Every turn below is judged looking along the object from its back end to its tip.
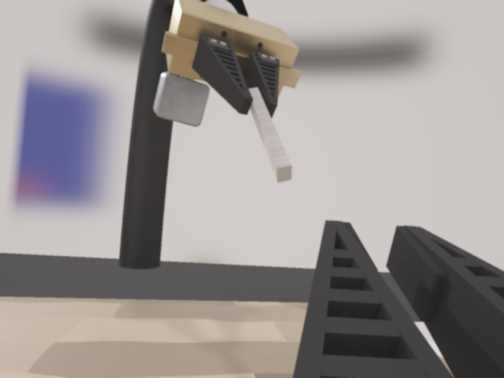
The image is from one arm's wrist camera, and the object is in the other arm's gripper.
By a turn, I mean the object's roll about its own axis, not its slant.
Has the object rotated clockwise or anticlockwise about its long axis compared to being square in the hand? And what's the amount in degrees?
clockwise, 26 degrees
